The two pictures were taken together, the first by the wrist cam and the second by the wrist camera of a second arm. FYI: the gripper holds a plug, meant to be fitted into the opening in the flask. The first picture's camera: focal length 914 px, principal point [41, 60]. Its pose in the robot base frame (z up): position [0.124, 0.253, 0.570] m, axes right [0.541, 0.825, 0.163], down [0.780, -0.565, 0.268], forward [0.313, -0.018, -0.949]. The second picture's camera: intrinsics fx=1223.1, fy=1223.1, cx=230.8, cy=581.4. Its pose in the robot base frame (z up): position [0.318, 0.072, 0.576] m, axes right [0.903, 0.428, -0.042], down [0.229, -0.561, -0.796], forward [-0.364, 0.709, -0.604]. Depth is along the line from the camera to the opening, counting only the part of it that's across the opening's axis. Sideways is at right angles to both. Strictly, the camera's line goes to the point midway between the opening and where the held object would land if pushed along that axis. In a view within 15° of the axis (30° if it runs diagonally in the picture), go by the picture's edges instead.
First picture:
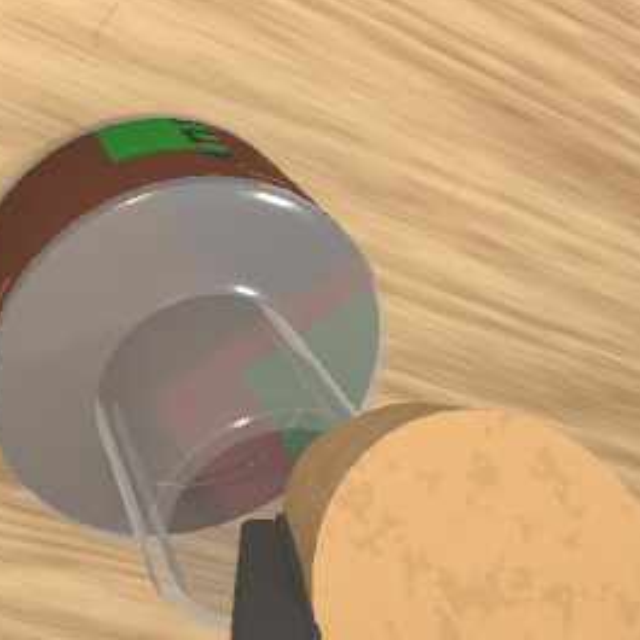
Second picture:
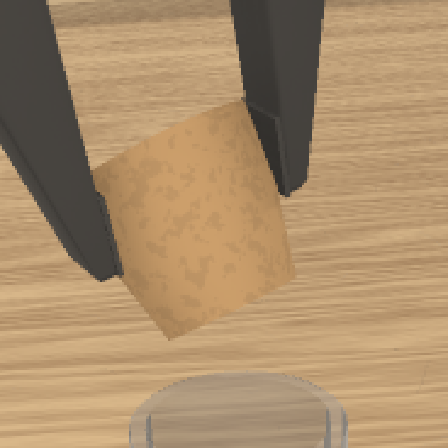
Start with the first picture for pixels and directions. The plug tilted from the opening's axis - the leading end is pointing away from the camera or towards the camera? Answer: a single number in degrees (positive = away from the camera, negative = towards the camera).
+31

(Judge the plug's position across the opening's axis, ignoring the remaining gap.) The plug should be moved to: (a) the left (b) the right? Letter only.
a

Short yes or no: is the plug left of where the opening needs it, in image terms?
No

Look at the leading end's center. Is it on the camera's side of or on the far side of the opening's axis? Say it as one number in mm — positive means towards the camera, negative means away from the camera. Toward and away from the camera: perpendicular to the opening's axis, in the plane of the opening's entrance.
+7.2

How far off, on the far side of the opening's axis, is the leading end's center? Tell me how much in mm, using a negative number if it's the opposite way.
-7.2
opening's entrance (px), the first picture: [275, 526]
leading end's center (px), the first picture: [383, 524]
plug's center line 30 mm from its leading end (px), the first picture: [493, 601]
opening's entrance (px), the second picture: [237, 420]
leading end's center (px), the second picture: [232, 309]
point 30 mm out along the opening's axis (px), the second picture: [230, 257]
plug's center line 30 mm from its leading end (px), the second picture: [156, 148]
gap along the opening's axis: 14.5 mm
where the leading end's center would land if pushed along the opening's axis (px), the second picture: [235, 382]
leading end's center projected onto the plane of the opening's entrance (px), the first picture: [329, 446]

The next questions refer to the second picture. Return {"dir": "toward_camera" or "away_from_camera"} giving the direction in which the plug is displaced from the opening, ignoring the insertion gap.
{"dir": "away_from_camera"}

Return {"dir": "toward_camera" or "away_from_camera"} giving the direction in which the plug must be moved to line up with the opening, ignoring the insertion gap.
{"dir": "toward_camera"}
